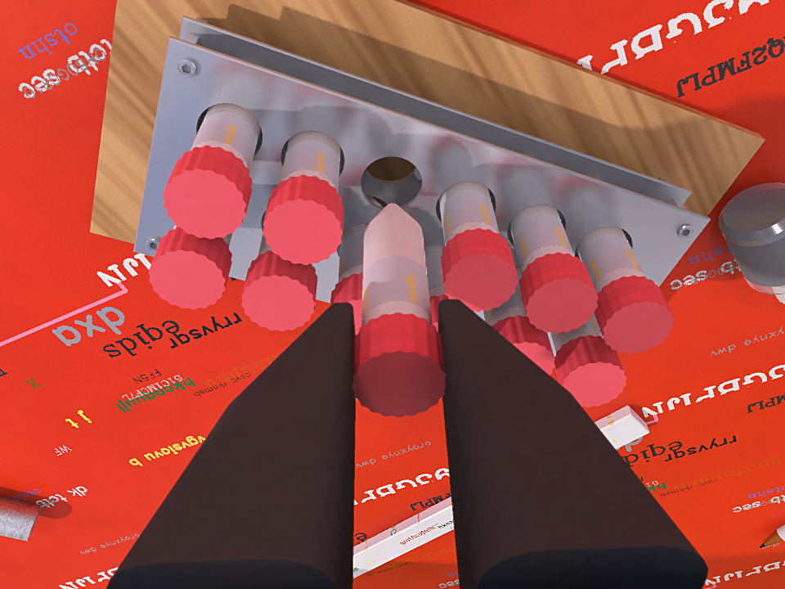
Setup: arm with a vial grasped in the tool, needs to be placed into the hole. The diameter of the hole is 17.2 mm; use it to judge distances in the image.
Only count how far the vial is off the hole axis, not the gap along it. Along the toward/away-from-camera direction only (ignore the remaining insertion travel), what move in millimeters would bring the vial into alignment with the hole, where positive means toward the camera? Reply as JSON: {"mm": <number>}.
{"mm": -1}
